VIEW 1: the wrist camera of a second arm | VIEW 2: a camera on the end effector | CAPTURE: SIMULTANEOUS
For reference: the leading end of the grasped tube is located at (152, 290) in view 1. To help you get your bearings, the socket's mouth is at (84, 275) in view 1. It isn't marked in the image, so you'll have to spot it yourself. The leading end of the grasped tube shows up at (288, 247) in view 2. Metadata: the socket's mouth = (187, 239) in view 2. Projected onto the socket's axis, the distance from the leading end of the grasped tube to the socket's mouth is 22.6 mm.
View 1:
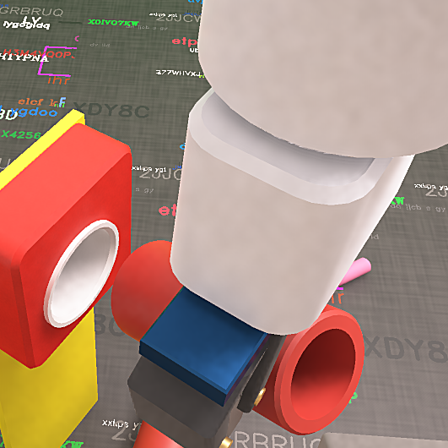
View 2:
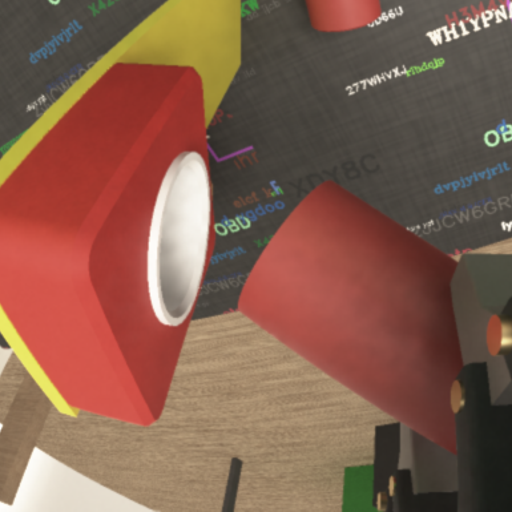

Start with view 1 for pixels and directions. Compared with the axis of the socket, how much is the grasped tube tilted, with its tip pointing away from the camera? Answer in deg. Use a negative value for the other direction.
+29
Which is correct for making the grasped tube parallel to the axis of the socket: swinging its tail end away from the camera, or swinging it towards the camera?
Away
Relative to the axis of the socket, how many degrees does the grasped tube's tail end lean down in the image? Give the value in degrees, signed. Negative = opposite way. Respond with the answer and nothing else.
-2
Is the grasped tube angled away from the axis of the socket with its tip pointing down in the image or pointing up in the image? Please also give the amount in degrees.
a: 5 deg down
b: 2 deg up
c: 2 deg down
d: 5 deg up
c
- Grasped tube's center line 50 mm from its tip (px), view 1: (272, 349)
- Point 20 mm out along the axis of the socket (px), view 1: (136, 304)
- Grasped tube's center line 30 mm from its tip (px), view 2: (415, 333)
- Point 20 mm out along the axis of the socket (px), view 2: (278, 250)
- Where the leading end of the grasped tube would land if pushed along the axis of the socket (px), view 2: (178, 234)
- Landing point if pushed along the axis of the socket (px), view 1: (94, 257)
